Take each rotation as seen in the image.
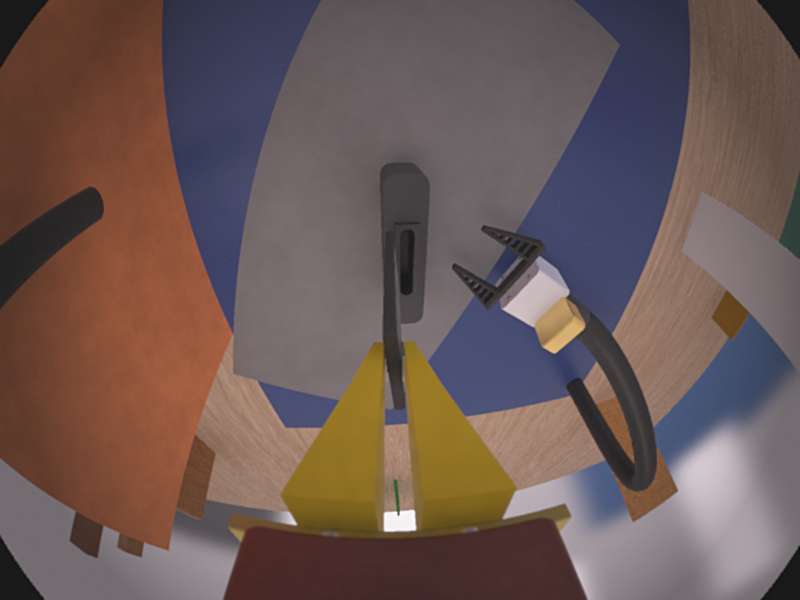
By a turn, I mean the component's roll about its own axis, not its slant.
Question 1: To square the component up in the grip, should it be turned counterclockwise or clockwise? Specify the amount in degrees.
Clockwise, 4 deg
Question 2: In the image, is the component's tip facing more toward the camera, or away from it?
Away
